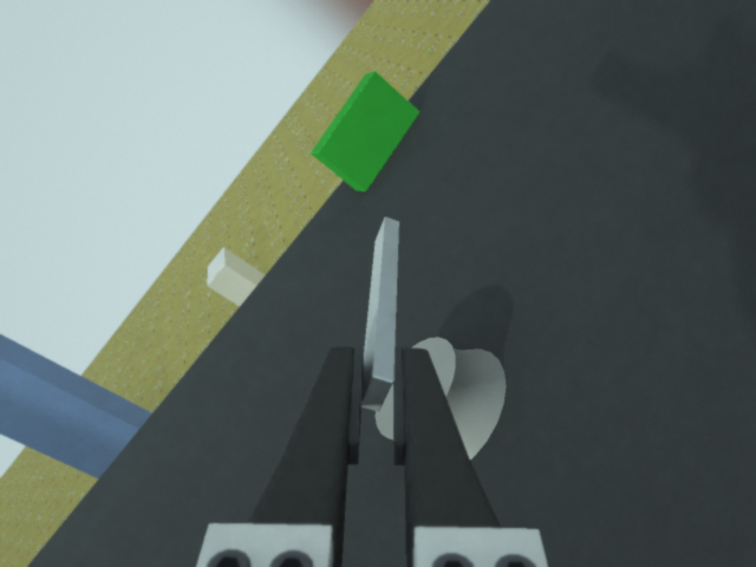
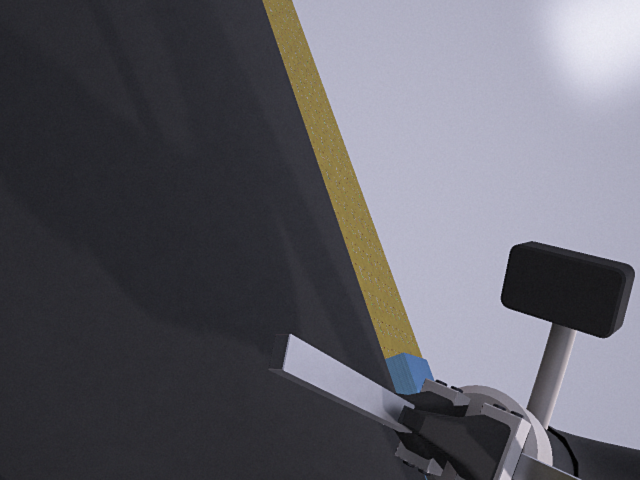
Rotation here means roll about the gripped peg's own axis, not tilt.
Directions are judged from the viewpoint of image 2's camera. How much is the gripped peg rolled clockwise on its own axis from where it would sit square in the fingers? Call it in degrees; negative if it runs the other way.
-19
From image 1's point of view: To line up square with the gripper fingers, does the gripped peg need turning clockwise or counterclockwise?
counterclockwise
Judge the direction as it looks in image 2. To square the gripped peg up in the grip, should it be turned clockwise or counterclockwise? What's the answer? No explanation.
clockwise
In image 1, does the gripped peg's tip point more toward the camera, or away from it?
away
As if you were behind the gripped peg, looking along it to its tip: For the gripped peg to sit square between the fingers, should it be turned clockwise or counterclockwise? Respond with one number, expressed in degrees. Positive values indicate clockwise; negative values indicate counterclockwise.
-19
